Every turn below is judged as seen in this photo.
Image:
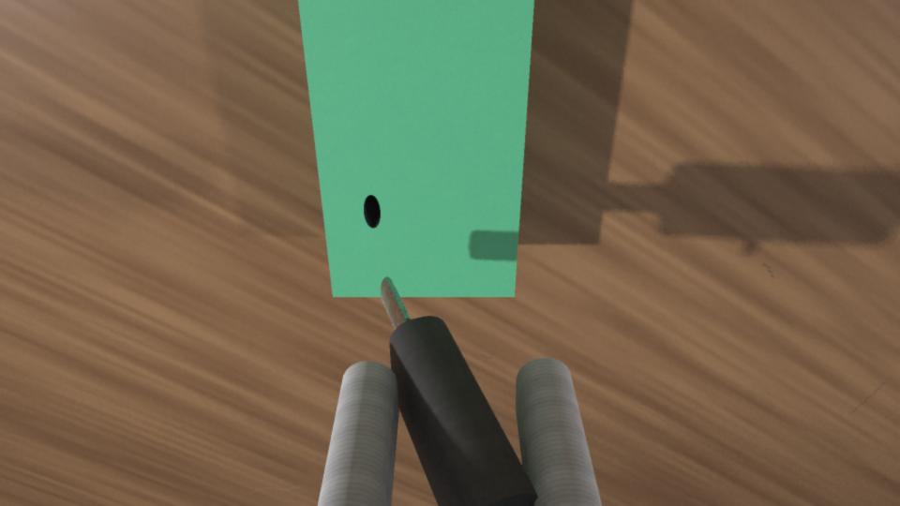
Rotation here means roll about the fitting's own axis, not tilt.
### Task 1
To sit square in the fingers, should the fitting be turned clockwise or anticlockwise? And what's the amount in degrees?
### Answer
anticlockwise, 1 deg
